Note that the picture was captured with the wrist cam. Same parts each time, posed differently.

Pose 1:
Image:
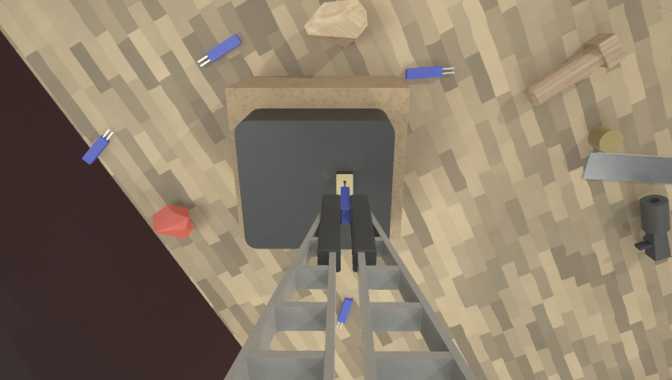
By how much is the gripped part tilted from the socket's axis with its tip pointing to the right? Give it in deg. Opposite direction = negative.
0
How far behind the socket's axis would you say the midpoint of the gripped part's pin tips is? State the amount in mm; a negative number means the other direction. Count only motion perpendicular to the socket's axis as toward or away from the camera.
-3.1
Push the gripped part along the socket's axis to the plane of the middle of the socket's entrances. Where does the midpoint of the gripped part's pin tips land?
(344, 178)

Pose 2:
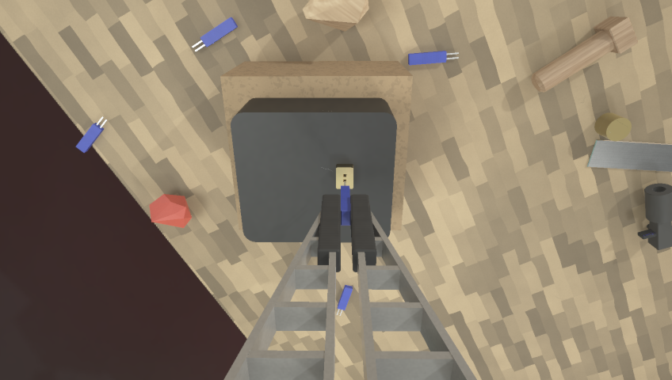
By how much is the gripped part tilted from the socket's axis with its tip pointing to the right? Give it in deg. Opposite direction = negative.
0
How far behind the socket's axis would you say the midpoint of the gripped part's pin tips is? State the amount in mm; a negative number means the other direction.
0.0
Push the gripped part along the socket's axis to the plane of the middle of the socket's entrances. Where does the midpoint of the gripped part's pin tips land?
(344, 178)

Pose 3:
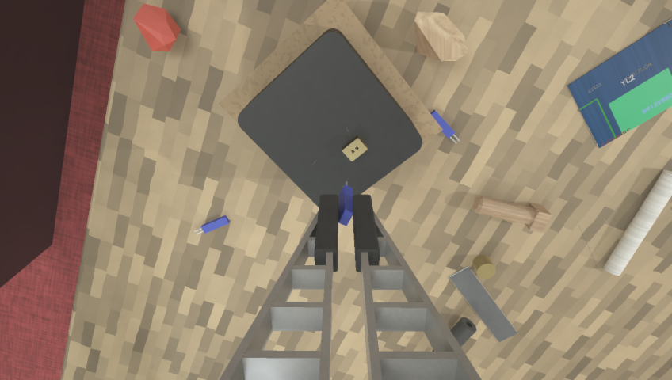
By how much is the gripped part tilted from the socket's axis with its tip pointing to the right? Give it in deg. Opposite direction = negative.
0
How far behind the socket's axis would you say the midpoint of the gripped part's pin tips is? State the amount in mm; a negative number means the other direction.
+4.8
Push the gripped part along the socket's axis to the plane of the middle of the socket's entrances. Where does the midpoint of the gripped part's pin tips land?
(344, 160)

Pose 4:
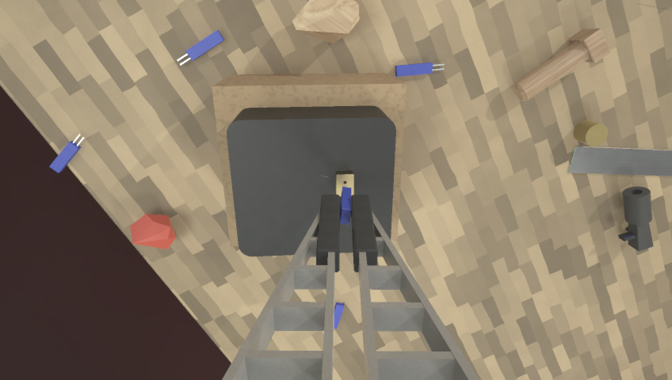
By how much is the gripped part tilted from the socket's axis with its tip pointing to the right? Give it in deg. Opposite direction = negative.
+6
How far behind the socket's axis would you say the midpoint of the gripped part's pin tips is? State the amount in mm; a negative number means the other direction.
0.0
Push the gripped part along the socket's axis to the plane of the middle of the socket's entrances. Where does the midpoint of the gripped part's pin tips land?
(345, 185)

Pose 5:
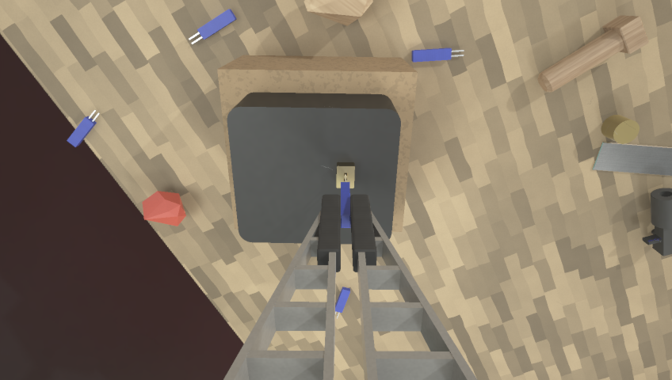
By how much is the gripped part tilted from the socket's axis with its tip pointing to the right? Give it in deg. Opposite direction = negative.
+1
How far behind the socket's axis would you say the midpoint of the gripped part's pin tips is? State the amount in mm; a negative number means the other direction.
+0.1
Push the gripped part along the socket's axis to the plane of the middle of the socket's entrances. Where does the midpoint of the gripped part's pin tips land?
(345, 177)

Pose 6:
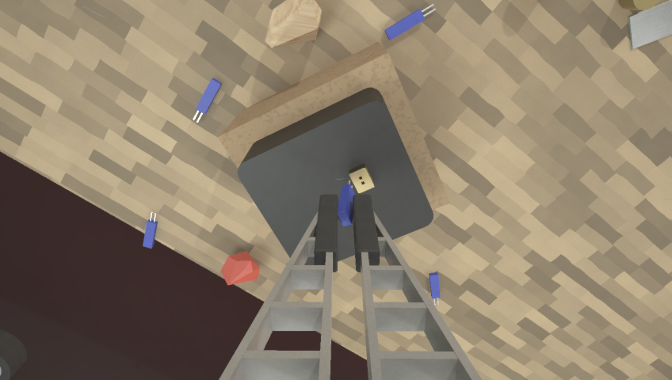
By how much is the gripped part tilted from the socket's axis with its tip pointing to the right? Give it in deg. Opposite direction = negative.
+6
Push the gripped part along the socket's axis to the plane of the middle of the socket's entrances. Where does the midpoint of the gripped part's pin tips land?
(350, 181)

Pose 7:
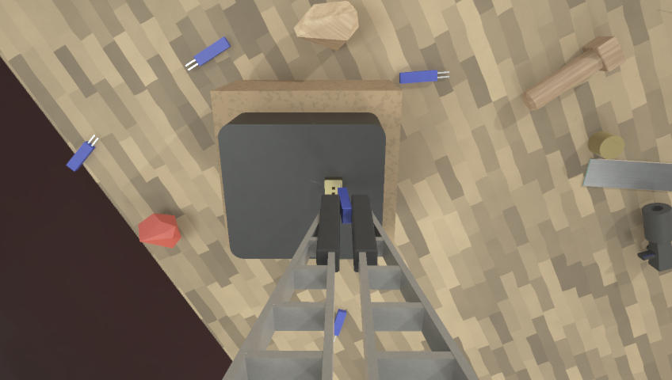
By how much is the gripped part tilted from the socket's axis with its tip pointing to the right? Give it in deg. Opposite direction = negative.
-4
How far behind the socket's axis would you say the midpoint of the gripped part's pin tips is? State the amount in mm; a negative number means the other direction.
-2.0
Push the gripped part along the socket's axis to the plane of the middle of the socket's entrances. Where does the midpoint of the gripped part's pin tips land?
(340, 187)

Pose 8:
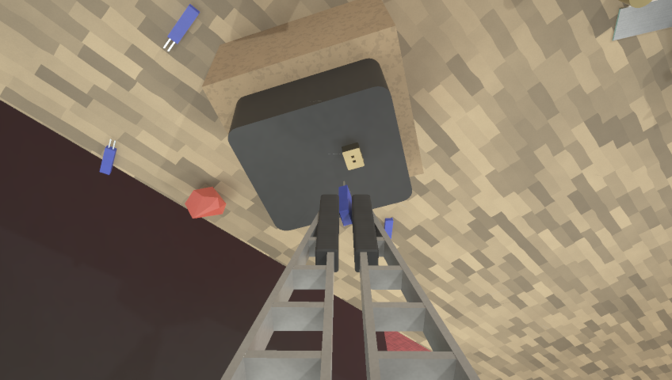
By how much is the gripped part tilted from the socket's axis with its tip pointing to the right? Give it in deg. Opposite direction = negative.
+2
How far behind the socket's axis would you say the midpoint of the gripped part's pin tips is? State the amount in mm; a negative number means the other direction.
+4.4
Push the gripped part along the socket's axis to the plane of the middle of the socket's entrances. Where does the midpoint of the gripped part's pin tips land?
(342, 169)
